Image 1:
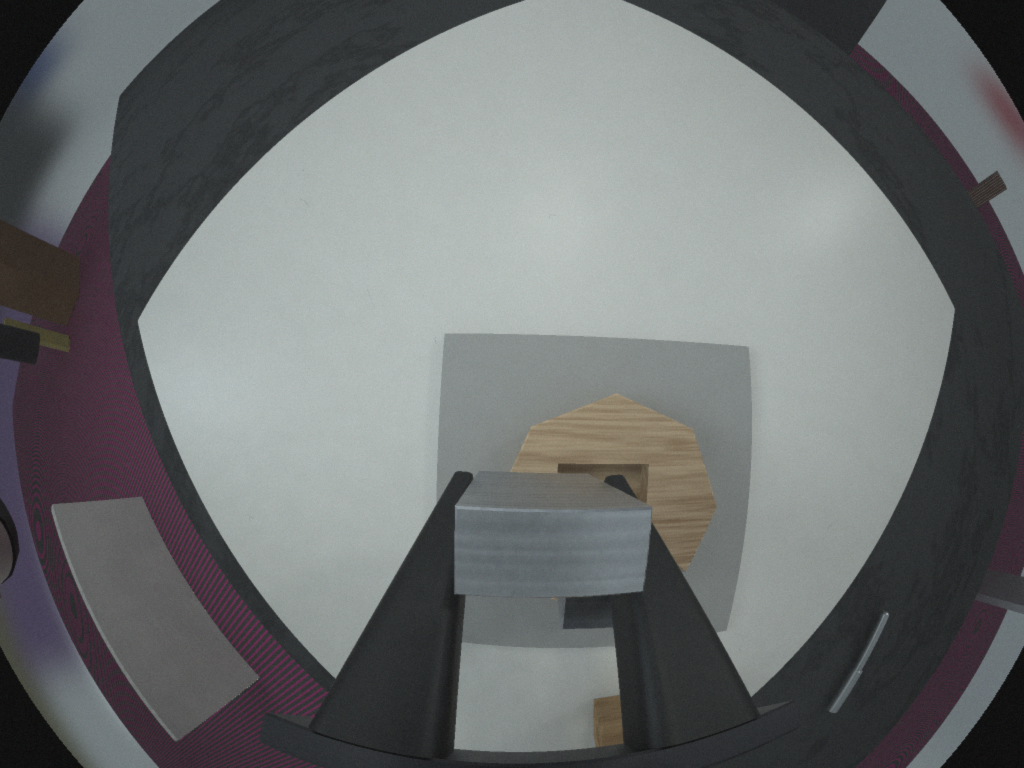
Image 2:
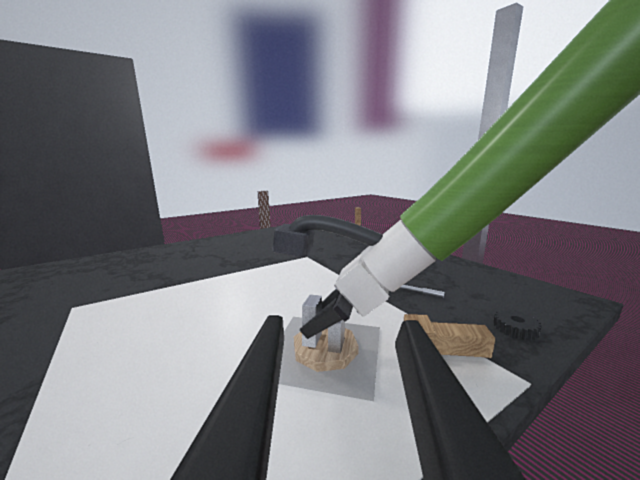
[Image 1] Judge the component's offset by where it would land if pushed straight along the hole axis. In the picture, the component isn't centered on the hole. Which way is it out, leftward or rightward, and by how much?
Leftward, 21.9 mm

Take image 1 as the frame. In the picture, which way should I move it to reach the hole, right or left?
right

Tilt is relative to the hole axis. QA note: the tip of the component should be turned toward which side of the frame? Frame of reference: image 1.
Right

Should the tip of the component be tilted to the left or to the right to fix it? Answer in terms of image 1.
The tip should be tilted to the right.
